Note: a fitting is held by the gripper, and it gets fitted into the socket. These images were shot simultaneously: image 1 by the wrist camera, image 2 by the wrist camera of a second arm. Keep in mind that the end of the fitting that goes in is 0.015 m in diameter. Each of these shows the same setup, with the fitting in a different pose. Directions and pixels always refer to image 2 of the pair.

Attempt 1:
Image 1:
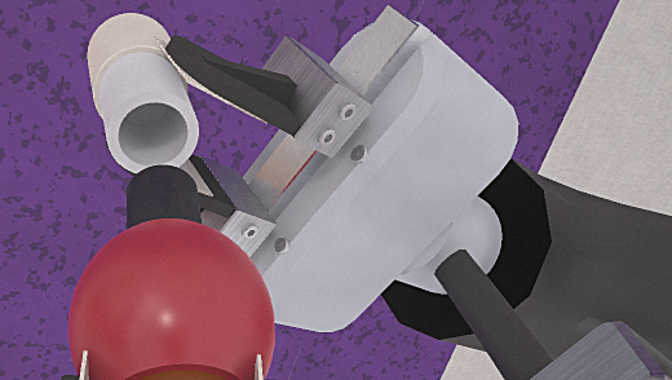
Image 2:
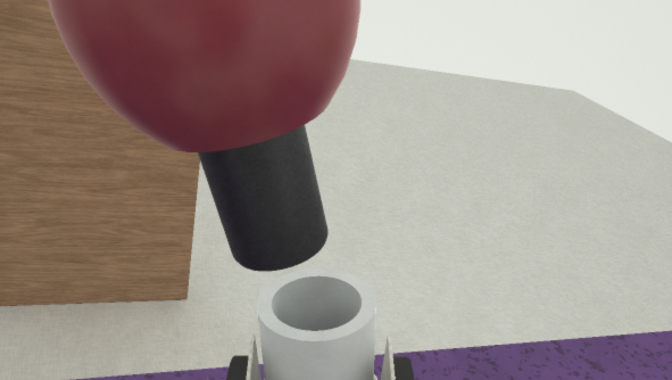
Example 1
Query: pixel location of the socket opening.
(316, 301)

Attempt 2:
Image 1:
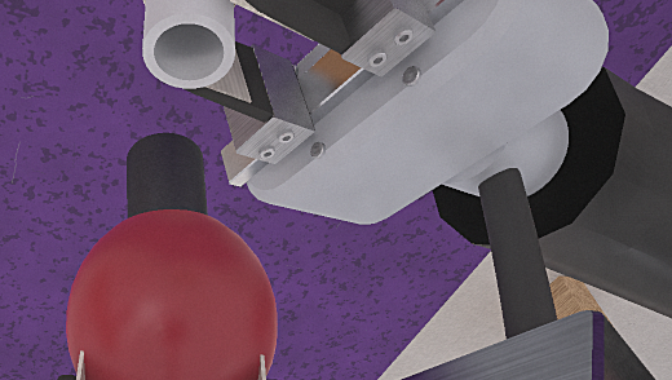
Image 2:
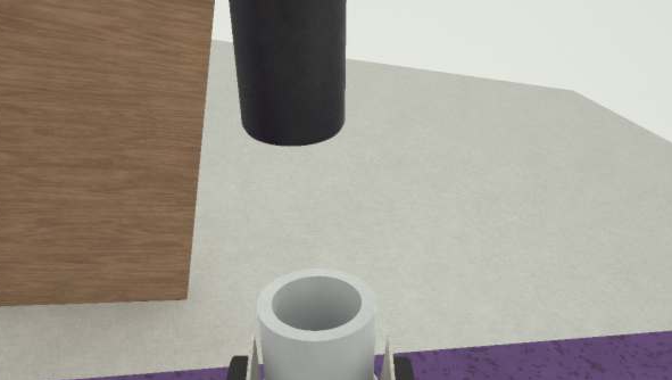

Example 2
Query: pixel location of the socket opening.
(316, 301)

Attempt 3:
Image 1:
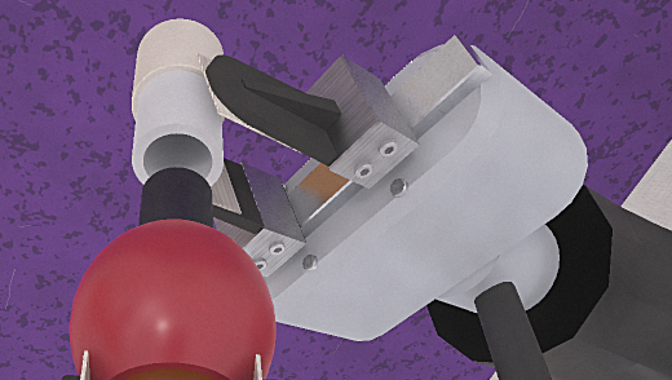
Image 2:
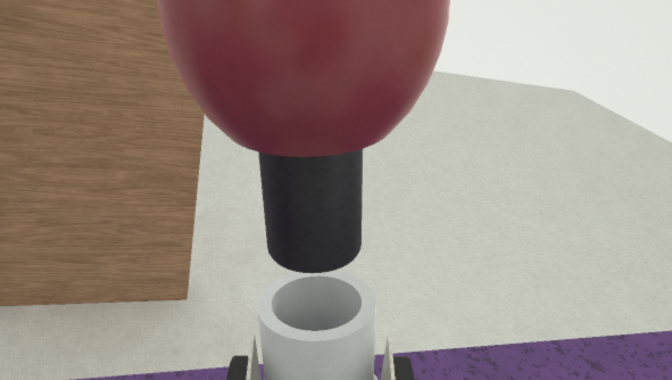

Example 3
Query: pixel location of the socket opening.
(316, 301)

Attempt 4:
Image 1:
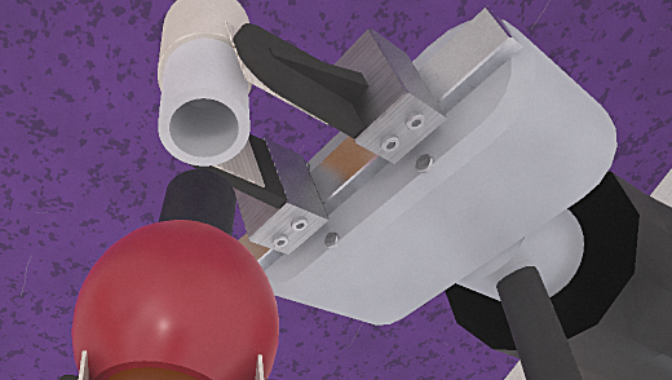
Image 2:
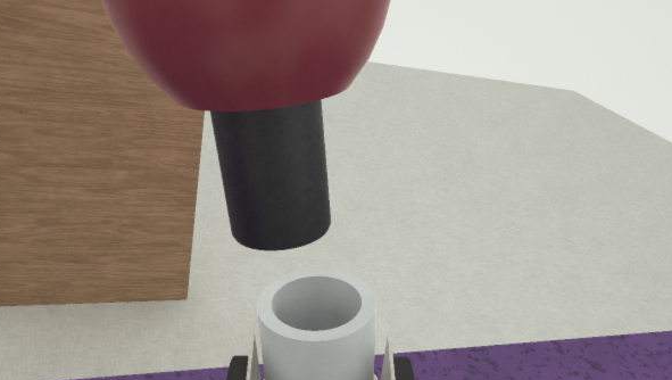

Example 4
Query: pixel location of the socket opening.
(316, 301)

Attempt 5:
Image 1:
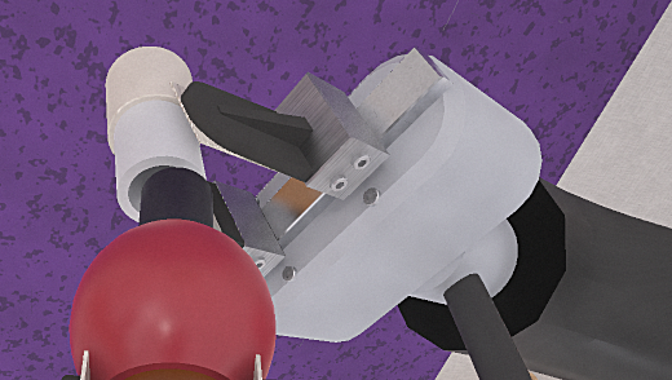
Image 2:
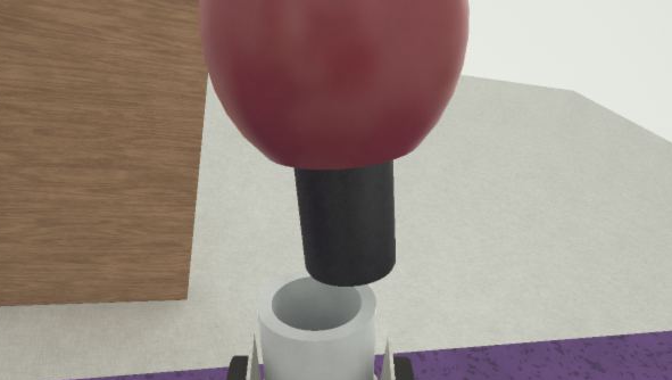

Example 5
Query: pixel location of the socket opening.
(316, 301)
